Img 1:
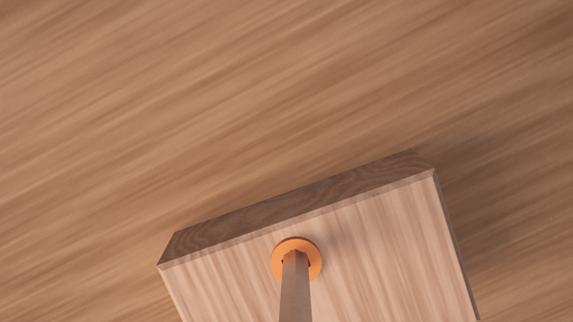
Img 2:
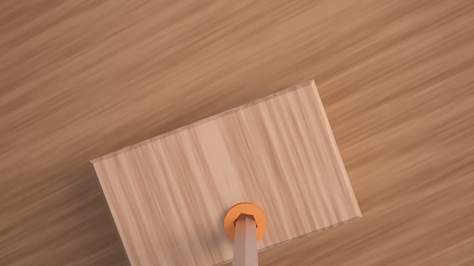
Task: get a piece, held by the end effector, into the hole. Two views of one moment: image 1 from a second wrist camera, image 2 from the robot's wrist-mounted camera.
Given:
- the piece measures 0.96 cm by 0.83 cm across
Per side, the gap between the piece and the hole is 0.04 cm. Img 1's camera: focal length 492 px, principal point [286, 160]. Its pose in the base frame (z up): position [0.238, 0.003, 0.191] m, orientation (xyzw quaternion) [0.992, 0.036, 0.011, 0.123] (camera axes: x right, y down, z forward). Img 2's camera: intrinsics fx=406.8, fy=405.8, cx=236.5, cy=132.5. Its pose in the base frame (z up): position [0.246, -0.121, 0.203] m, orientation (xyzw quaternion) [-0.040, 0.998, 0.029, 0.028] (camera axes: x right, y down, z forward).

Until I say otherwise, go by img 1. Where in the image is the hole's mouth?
[296, 263]
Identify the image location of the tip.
[295, 261]
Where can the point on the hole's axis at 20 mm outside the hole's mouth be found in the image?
[298, 292]
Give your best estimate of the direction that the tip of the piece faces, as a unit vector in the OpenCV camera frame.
[0.02, -0.16, 0.99]
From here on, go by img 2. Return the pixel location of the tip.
[245, 226]
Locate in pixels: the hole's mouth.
[245, 224]
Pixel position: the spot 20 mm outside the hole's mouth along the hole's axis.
[243, 239]
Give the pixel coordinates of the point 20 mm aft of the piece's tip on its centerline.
[245, 247]
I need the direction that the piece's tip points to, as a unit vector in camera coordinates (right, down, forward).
[0.03, -0.14, 0.99]
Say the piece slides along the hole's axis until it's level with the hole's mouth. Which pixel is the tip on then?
[245, 226]
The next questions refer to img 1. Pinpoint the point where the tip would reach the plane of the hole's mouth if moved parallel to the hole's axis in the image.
[295, 260]
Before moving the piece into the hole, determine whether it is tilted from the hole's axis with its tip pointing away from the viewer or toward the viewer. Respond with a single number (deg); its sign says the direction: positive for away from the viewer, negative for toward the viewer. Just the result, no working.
5
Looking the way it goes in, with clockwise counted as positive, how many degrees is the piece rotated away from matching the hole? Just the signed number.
+20
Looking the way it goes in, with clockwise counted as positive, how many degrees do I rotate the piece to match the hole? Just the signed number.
-20
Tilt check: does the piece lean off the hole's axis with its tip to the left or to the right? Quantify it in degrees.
1 degree right
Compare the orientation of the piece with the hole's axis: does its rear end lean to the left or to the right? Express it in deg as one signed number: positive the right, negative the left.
-1
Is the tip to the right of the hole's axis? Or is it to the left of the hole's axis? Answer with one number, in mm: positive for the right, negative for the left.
-0.2
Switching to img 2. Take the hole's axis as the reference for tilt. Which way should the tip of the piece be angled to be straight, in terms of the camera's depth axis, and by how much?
Away from the camera, 5°
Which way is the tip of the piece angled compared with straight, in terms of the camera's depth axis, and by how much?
Toward the camera, 5°
